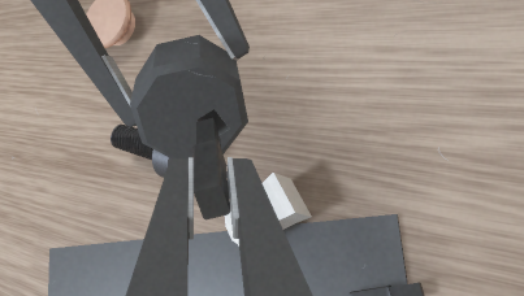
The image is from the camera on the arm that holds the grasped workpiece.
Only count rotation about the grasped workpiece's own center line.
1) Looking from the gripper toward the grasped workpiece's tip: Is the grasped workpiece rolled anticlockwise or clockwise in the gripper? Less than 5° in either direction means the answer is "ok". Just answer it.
anticlockwise
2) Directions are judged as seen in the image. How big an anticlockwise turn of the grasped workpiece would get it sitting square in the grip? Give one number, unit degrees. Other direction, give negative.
-16
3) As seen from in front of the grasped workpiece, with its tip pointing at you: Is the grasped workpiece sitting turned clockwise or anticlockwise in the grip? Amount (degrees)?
16° clockwise
